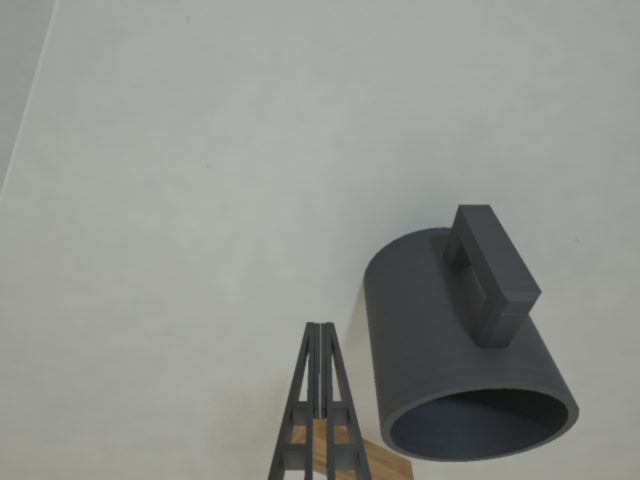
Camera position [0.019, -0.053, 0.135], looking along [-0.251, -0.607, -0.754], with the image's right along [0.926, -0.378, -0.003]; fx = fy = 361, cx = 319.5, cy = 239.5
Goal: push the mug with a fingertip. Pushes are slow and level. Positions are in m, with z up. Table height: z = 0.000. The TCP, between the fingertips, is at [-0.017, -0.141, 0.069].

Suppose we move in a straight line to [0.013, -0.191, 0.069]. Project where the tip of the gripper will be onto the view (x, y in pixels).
[442, 385]

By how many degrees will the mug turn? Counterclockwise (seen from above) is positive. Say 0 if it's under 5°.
0
